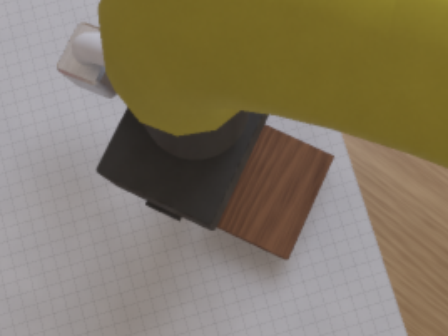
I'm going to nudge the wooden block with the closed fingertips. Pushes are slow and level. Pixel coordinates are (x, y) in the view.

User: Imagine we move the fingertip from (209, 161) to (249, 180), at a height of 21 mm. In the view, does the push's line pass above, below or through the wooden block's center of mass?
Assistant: Through it

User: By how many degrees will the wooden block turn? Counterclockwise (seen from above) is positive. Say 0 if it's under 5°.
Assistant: 0
